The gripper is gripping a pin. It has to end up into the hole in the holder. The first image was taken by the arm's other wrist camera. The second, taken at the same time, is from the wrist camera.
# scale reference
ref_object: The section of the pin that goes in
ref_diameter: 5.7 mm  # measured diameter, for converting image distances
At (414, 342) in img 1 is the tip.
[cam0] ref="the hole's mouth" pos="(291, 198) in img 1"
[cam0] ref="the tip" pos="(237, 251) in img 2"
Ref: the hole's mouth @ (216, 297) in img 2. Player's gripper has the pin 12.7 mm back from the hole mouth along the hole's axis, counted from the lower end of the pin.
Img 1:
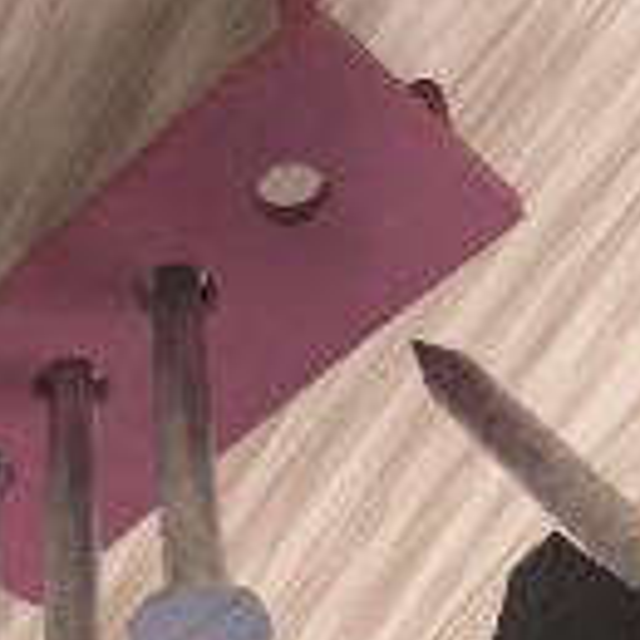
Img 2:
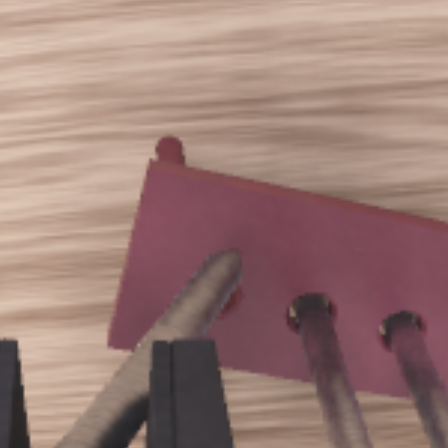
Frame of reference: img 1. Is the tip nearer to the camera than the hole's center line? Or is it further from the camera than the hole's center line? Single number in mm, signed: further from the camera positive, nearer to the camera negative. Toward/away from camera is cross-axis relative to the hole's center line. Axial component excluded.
11.7

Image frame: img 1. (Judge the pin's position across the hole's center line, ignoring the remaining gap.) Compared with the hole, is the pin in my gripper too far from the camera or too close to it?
It's too far from the camera.

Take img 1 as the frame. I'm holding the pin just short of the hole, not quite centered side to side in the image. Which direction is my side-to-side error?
Rightward.

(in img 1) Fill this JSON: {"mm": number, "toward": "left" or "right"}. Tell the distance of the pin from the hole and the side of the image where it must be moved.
{"mm": 9.8, "toward": "left"}

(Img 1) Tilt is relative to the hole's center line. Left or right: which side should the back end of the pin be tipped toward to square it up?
Left

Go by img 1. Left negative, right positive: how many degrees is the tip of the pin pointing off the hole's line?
-19.0°

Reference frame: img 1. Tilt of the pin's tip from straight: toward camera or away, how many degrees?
Away, 9.2°

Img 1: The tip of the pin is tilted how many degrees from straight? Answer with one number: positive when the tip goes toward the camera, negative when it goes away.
-9.2°
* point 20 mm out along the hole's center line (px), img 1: (308, 318)
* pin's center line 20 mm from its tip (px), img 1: (507, 431)
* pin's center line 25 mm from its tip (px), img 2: (191, 314)
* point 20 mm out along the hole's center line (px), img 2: (226, 363)
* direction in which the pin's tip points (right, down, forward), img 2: [0.35, -0.36, 0.87]
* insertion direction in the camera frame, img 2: [0.01, -0.50, 0.87]
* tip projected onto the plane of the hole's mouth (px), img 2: (229, 214)
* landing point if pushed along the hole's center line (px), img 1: (398, 268)

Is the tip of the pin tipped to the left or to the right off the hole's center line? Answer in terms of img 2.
right

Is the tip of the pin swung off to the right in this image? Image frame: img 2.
Yes.

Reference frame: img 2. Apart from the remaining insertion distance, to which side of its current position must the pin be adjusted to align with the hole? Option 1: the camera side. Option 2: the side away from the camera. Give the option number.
2

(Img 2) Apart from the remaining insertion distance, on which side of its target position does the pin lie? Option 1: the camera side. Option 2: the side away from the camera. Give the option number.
1
